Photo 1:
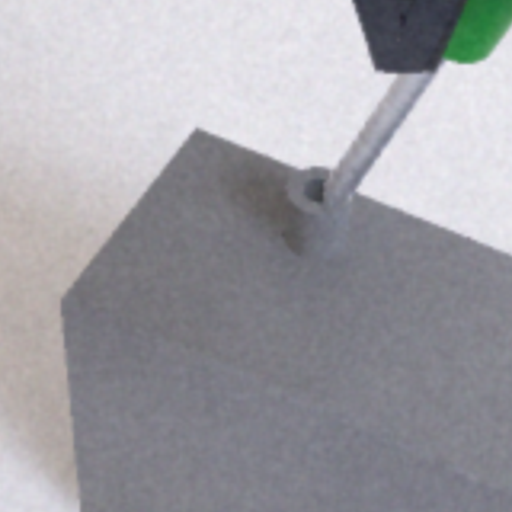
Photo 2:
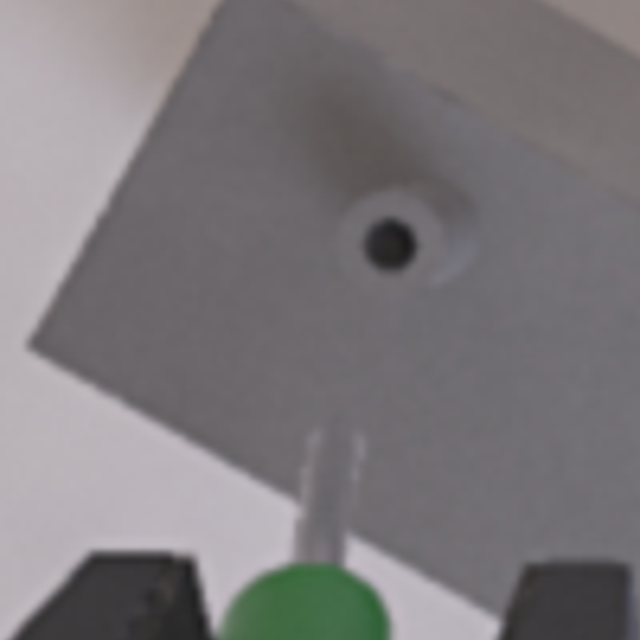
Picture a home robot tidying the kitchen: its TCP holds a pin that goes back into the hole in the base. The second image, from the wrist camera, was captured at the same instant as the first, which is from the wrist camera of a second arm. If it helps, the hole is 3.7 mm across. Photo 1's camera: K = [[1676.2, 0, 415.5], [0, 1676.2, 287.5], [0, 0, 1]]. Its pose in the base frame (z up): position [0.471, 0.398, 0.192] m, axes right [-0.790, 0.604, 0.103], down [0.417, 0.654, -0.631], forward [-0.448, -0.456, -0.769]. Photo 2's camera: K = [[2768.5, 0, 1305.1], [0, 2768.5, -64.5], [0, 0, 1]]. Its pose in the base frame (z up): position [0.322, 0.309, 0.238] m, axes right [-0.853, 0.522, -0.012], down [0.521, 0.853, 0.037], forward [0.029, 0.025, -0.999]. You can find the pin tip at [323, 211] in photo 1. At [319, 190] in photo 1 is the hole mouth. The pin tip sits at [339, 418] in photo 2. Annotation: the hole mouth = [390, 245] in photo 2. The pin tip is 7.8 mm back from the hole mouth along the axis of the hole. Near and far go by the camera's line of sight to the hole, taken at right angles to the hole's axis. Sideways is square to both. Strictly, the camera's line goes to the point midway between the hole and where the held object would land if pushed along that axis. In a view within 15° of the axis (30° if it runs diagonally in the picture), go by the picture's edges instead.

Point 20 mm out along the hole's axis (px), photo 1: [331, 59]
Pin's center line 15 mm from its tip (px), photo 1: [377, 132]
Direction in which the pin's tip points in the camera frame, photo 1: [-0.39, 0.48, 0.79]
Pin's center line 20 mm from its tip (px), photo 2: [320, 543]
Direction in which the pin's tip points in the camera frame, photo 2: [-0.27, -0.20, 0.94]
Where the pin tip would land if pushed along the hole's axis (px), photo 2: [381, 394]
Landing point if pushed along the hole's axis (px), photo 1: [319, 258]
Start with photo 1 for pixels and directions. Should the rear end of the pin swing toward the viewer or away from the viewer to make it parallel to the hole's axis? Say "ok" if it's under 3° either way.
Away
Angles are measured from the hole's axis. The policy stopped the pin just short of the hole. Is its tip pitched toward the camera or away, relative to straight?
Its tip is pitched away from the camera.
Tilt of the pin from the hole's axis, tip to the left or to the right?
Left
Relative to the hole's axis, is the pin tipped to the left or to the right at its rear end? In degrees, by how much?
18° right
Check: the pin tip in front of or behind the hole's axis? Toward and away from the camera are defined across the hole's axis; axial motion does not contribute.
In front
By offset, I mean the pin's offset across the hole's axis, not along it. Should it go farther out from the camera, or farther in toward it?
Farther out from the camera, 10.0 mm.
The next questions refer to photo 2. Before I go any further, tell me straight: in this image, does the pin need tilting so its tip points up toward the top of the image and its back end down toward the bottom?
No
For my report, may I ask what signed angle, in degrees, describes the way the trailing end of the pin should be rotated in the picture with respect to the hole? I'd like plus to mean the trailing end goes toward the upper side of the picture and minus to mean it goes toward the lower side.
+16°
